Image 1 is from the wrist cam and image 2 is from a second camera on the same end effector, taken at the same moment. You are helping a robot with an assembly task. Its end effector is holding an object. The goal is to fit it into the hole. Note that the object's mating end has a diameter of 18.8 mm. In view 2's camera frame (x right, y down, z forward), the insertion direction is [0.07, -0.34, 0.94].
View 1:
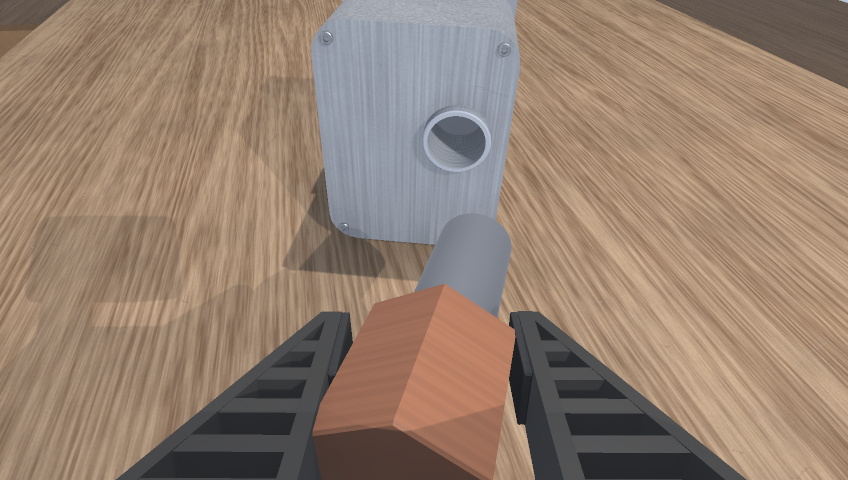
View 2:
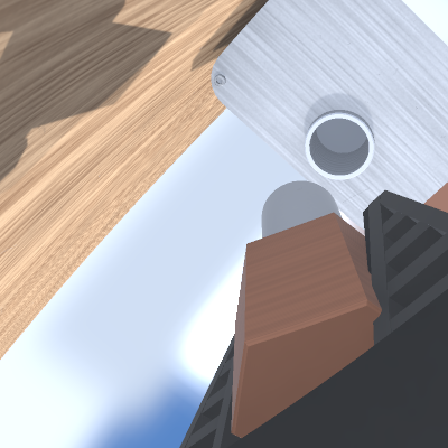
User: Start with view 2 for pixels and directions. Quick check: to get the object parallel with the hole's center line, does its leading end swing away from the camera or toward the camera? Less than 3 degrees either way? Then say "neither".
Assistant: Toward
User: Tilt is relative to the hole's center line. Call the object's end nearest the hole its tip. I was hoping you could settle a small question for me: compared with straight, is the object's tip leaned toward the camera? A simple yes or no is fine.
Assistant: No
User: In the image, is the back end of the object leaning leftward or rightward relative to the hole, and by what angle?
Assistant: Rightward, 10°
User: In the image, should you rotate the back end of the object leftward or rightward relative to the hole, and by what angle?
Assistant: Leftward, 10°
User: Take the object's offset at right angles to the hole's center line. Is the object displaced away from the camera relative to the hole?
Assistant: Yes
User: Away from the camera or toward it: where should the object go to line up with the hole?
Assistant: Toward it
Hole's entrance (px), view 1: [456, 143]
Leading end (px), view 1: [474, 245]
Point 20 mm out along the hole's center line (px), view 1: [453, 175]
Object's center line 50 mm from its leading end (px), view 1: [424, 398]
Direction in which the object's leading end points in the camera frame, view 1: [0.26, -0.53, 0.81]
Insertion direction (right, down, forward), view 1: [0.10, -0.64, 0.77]
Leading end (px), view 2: [300, 217]
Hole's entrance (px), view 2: [339, 147]
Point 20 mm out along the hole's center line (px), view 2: [335, 167]
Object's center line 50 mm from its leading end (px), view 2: [325, 332]
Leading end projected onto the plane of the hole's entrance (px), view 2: [317, 156]
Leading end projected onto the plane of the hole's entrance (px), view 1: [477, 152]
